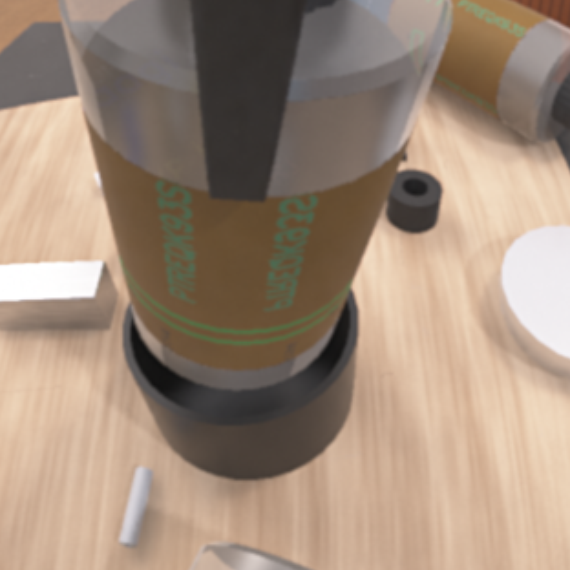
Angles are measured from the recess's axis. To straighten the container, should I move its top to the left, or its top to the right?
Top to the left
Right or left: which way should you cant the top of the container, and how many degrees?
Left, 7 degrees
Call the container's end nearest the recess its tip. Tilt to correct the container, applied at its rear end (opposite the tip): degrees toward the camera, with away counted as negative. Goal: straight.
-12°
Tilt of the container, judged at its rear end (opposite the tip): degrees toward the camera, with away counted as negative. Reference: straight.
12°
